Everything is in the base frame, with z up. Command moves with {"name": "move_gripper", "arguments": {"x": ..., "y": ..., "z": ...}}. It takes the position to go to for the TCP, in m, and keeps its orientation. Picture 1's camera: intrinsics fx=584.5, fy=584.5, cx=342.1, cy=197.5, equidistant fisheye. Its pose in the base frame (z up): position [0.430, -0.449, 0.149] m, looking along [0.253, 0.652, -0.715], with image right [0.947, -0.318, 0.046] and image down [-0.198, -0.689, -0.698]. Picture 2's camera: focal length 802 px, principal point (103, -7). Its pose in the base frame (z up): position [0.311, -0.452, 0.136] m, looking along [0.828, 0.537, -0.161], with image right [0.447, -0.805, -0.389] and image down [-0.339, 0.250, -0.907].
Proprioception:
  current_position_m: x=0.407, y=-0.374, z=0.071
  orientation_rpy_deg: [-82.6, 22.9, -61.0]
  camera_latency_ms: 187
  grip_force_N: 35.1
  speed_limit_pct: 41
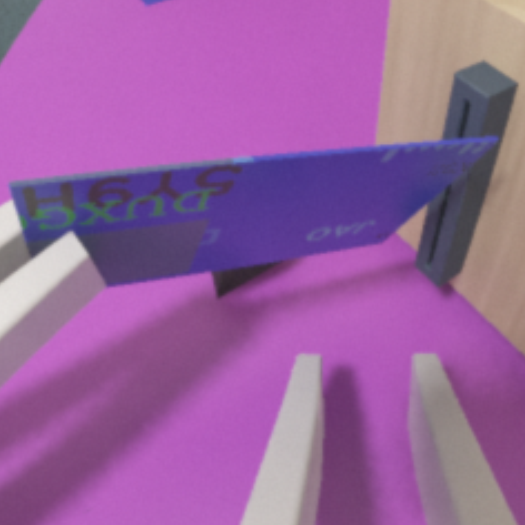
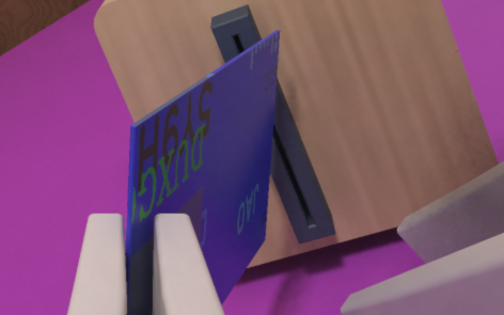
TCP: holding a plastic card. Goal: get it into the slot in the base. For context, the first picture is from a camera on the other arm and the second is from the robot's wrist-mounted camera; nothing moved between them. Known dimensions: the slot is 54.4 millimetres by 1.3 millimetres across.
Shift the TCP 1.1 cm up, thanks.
{"name": "move_gripper", "arguments": {"x": 0.407, "y": -0.374, "z": 0.082}}

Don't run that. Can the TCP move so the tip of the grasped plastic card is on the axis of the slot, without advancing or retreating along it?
{"name": "move_gripper", "arguments": {"x": 0.407, "y": -0.375, "z": 0.070}}

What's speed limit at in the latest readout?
41%
